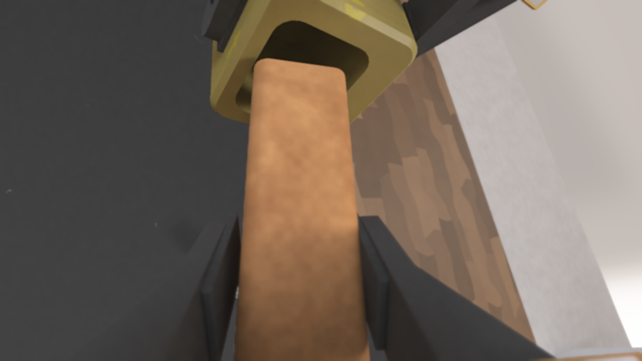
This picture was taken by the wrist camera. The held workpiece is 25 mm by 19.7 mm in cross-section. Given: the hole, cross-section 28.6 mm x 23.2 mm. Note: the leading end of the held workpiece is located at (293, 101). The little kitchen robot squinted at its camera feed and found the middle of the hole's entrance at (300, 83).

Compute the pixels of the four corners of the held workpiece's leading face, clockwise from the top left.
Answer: (255, 55), (348, 68), (322, 135), (249, 128)

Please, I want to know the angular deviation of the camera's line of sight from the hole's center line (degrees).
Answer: 45°

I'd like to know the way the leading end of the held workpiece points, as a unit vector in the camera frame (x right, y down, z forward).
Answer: [-0.03, -0.88, 0.47]

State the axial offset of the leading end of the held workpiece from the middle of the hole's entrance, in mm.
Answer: 1.7 mm

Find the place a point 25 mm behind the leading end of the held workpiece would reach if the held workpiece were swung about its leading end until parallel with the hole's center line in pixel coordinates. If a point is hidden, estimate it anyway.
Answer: (303, 193)

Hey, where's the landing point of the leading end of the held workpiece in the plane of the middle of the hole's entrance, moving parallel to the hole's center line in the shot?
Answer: (293, 96)

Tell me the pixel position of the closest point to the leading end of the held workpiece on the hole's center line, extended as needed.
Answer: (300, 88)

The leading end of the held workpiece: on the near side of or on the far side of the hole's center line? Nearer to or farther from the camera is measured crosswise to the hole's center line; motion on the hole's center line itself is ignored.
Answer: far side

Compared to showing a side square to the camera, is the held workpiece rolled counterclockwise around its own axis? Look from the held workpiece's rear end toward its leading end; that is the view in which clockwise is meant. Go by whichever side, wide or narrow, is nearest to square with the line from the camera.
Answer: no

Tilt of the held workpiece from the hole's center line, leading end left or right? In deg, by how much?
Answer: right, 5°

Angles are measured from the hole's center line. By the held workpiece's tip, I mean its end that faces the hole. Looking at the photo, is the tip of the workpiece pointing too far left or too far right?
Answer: It's pointing too far right.

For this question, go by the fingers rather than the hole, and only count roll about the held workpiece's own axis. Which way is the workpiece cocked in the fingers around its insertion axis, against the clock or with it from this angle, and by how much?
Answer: With the clock, 10°

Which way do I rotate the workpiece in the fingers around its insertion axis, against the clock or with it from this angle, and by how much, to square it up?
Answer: Against the clock, 10°

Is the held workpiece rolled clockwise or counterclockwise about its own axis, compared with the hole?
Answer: counterclockwise

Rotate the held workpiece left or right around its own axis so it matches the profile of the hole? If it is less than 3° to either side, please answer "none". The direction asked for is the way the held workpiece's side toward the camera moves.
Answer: right

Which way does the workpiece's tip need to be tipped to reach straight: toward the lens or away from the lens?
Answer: Away from the lens, by 2°.

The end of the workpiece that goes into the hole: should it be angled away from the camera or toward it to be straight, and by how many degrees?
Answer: Away from the camera, 2°

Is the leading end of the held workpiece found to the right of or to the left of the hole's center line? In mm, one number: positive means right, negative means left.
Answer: -1.9

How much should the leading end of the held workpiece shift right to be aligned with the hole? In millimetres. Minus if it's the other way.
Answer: 1.9
